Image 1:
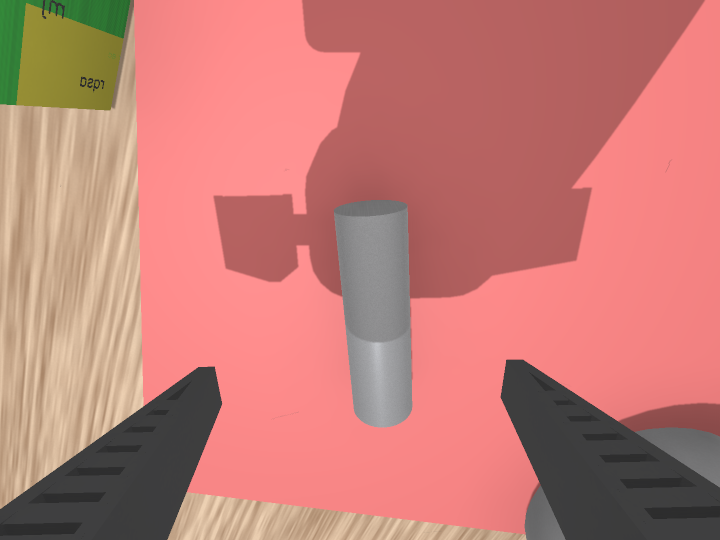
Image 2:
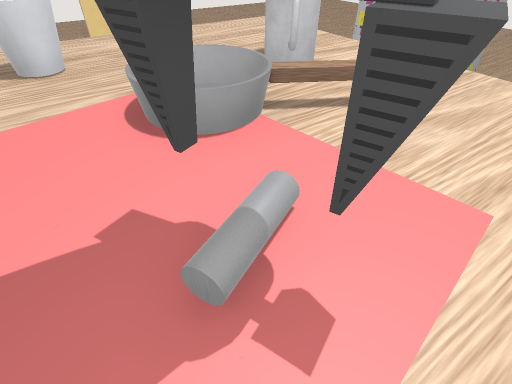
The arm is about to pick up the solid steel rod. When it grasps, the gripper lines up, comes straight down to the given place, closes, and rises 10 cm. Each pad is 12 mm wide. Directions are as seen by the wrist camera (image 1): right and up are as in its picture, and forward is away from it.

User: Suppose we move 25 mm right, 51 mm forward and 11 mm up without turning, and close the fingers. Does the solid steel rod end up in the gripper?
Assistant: Yes

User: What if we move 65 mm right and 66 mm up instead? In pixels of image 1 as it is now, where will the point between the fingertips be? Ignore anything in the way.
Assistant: [606, 131]

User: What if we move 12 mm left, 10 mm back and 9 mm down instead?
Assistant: [310, 433]

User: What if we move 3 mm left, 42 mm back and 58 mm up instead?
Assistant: [342, 80]

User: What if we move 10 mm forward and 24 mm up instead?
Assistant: [361, 287]

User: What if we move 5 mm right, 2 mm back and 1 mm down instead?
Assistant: [381, 386]
